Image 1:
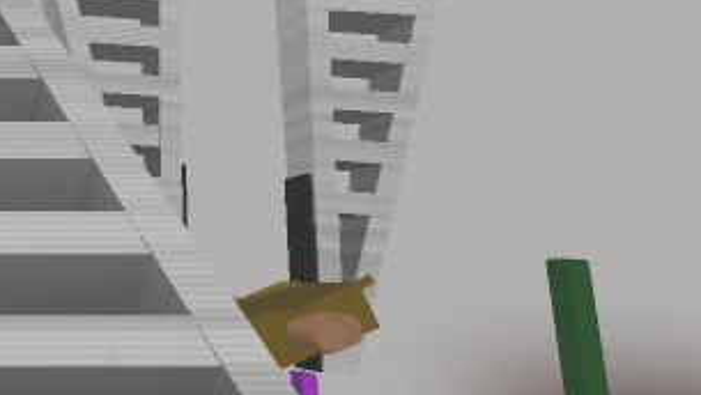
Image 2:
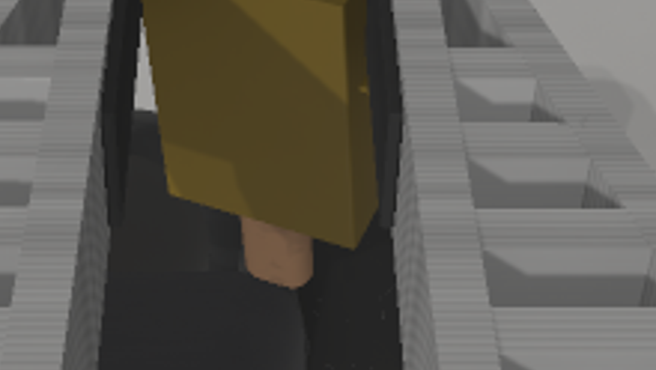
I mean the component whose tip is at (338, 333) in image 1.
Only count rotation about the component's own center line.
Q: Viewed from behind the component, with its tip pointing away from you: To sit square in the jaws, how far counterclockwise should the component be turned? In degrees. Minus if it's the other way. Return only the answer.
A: 25
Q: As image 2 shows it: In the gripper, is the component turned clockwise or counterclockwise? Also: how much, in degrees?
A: clockwise, 25°
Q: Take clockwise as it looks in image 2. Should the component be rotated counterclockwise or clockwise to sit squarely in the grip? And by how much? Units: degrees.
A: counterclockwise, 25°
